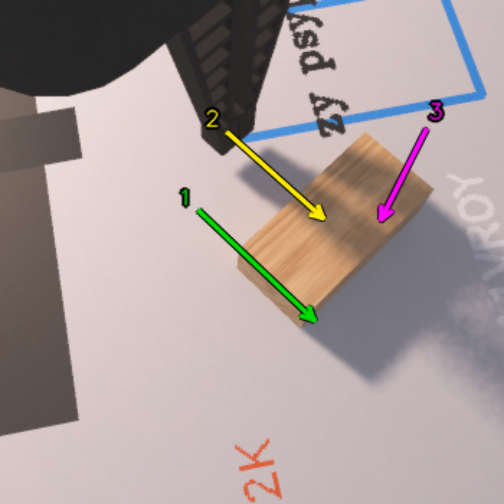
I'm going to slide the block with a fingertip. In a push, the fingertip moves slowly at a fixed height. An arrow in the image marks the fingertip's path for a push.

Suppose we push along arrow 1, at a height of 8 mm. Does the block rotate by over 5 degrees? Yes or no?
Yes
